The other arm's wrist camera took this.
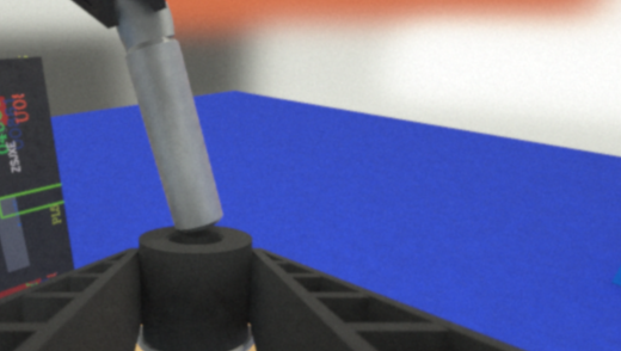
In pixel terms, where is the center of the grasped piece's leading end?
(200, 225)
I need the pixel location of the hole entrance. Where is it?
(195, 237)
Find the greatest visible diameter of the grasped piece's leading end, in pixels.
39
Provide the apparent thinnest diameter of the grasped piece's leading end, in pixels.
9
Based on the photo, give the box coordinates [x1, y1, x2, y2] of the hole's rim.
[168, 230, 222, 244]
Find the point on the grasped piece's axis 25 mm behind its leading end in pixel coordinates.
(171, 123)
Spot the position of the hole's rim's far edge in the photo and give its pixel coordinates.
(195, 230)
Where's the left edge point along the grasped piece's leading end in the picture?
(181, 230)
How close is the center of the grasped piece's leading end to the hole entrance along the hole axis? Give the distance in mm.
1.4 mm
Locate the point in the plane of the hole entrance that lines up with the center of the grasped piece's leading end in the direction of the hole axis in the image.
(200, 231)
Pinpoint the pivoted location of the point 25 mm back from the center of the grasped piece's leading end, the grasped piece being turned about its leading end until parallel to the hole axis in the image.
(200, 119)
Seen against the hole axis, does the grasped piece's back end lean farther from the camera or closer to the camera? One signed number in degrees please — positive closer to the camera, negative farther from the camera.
+1
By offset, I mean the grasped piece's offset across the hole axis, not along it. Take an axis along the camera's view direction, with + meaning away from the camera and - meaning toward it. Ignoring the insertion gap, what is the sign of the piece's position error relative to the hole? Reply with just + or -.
+
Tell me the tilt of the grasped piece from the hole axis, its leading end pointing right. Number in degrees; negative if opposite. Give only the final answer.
+15
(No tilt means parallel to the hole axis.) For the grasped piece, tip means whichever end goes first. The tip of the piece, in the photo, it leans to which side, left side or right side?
right
